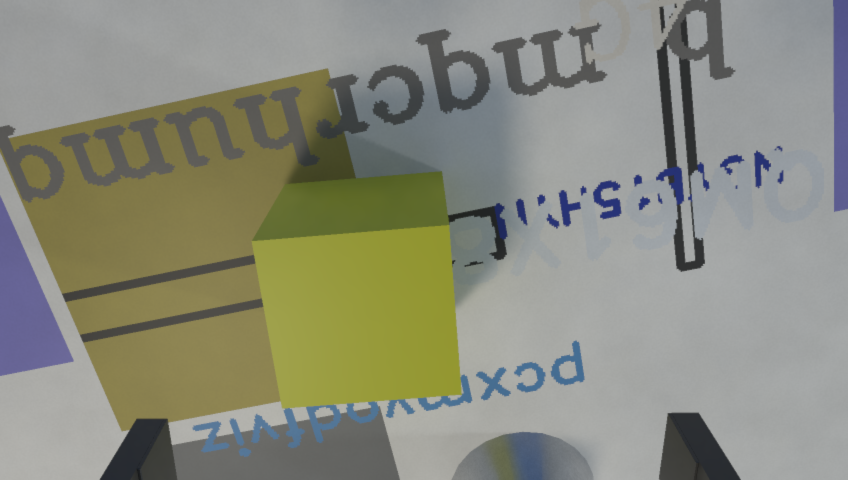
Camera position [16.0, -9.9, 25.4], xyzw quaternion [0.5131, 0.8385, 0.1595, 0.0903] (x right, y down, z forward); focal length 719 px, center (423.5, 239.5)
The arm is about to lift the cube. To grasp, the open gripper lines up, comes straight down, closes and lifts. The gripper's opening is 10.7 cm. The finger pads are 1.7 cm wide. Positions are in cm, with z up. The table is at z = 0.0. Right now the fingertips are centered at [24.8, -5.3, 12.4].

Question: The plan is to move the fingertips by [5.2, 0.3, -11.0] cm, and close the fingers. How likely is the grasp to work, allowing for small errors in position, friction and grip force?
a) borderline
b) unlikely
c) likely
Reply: b

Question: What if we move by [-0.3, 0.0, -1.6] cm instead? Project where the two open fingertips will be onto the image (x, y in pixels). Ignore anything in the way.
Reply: [198, 399] and [648, 394]

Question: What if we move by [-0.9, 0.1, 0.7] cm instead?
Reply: [183, 442] and [704, 436]
